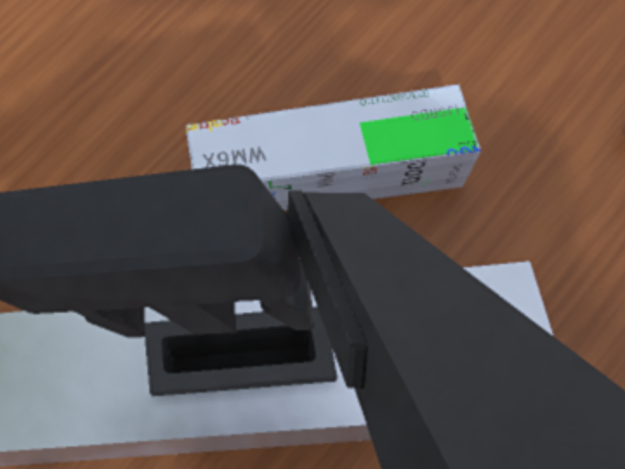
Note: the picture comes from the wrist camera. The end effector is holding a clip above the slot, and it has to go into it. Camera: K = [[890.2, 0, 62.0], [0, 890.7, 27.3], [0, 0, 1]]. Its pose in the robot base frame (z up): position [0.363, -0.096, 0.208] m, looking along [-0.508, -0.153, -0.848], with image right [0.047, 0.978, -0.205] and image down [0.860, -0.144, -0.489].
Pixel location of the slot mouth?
[237, 348]

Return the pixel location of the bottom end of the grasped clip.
[215, 310]

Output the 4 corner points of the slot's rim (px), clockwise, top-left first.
[160, 336], [310, 323], [317, 361], [163, 374]

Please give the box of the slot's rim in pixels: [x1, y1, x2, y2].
[160, 323, 317, 374]

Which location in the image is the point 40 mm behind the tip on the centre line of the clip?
[103, 232]

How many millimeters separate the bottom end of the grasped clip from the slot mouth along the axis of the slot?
Unclear from nearly end-on: about 56 to 76 mm. A side view would settle it.

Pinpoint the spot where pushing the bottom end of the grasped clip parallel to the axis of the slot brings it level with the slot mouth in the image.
[234, 380]

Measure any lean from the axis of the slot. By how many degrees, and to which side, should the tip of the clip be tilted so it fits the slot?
13° to the left

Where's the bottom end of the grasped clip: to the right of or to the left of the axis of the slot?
Left

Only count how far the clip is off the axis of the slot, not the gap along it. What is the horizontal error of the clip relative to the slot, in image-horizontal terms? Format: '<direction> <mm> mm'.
left 1.1 mm

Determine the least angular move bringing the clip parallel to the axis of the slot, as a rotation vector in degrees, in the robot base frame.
[-13, 0, 0]

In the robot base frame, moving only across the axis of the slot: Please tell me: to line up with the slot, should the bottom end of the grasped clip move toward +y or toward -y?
+y

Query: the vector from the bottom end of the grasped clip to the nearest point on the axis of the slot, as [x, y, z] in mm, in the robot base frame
[-5.8, 1.4, 0.0]

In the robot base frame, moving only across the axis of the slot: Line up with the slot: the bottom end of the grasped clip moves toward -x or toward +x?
-x

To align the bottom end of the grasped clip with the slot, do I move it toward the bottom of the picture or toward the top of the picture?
Up

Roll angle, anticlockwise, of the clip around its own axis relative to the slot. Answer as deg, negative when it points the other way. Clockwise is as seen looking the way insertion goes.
-5

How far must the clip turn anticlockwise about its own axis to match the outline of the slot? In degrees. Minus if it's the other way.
5
